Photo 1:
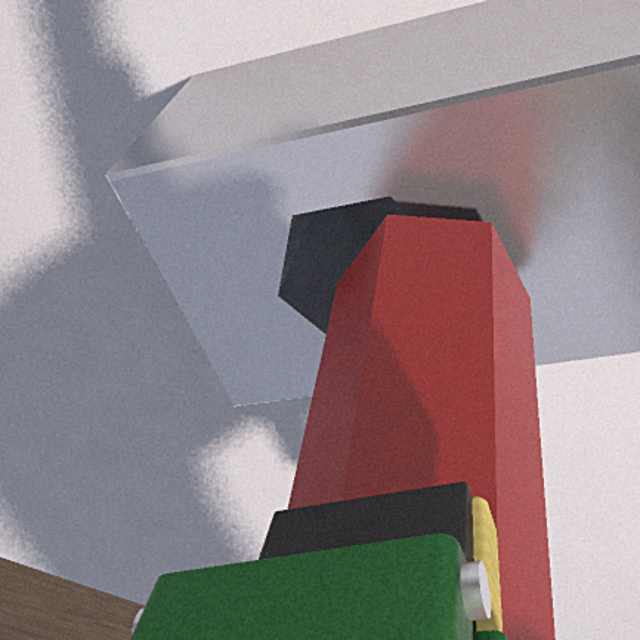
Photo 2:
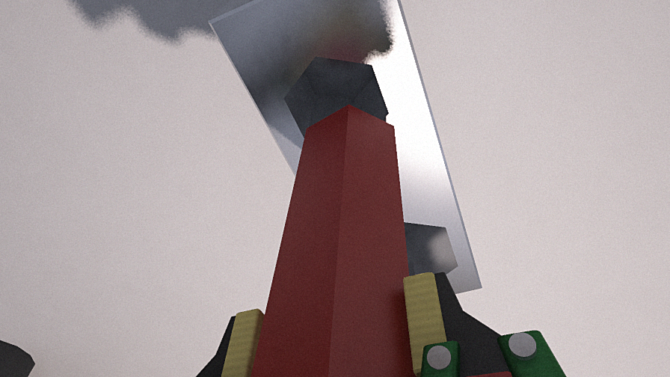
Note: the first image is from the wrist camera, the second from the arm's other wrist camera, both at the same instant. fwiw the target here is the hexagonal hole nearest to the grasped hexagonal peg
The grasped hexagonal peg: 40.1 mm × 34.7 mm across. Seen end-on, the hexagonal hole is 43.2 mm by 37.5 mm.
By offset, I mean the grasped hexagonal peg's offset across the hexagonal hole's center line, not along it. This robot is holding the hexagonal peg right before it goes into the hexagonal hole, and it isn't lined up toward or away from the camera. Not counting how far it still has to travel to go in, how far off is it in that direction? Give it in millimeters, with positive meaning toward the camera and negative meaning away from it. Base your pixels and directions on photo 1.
+7 mm
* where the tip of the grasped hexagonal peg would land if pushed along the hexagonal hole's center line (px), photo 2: [351, 138]
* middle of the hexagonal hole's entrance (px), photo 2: [336, 106]
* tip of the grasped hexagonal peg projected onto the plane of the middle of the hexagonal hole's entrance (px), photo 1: [437, 268]
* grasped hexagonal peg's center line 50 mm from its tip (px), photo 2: [346, 234]
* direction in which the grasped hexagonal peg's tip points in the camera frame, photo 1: [0.06, -0.68, 0.73]
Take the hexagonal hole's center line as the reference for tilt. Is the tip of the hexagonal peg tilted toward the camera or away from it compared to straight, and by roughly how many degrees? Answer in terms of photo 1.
Toward the camera, 2°
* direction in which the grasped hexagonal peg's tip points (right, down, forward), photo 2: [0.06, -0.64, 0.77]
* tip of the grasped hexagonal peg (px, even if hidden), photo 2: [351, 146]
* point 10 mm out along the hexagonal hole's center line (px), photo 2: [336, 117]
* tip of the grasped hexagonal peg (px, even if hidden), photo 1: [434, 287]
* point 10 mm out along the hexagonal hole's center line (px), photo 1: [360, 307]
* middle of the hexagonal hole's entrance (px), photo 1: [367, 280]
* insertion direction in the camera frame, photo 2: [0.02, -0.60, 0.80]
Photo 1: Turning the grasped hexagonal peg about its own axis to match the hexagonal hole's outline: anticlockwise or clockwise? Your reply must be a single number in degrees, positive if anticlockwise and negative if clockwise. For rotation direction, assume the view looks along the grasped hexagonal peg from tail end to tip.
+18
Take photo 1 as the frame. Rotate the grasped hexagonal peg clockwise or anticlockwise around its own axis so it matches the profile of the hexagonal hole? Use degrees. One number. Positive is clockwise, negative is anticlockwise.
-18
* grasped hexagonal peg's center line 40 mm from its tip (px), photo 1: [423, 427]
